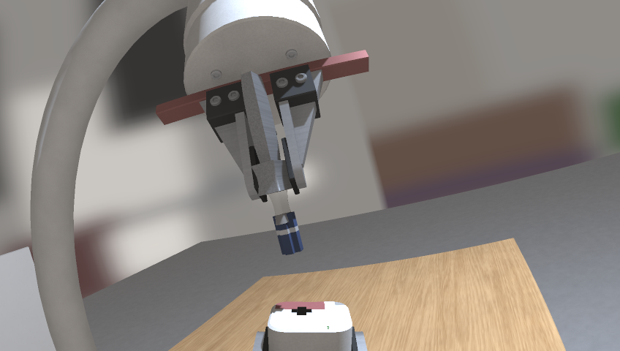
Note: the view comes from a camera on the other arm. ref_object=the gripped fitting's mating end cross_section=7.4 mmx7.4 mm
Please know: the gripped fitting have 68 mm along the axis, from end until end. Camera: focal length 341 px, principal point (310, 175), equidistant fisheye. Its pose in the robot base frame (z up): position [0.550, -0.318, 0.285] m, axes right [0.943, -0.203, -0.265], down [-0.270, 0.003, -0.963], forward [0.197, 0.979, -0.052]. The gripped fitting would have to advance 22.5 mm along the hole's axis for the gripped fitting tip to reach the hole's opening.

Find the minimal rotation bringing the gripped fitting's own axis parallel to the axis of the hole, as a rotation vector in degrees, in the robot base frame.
[7, 13, -1]

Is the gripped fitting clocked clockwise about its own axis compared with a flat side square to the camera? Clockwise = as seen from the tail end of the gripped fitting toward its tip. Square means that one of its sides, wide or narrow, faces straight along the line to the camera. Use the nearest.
yes

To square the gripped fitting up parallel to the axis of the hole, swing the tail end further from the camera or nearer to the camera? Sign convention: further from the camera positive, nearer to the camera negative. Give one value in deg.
-5

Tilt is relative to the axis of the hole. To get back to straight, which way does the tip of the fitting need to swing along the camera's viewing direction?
Away from the camera

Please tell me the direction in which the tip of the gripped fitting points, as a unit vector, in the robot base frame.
[-0.04, -0.08, -1.00]

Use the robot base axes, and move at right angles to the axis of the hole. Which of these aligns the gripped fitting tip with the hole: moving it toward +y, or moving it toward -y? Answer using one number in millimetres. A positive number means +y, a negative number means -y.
-2.8

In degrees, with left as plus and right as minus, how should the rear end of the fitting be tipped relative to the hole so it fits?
-14°

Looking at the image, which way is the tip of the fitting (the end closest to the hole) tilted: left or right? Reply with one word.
right

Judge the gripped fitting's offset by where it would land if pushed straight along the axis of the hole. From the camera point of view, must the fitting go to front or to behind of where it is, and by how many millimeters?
To front, 2.3 mm

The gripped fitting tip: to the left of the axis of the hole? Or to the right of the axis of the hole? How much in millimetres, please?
left, 3.0 mm

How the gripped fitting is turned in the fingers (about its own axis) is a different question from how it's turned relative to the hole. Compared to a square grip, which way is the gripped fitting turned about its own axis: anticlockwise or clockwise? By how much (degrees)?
clockwise, 16 degrees

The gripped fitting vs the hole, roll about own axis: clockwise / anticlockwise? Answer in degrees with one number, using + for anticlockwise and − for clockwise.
-17

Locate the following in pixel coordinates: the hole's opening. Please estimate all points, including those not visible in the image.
(301, 310)

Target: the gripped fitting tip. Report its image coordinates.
(293, 252)

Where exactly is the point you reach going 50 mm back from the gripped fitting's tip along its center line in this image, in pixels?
(260, 119)

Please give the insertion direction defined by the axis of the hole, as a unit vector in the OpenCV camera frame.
[0.00, 1.00, 0.03]

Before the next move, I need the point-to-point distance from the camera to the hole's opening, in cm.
13.1 cm

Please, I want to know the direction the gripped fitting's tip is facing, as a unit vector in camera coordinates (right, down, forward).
[0.24, 0.97, -0.04]

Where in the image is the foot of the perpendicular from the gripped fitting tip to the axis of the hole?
(301, 253)

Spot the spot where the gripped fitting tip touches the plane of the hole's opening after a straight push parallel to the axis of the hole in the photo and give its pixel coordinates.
(293, 308)
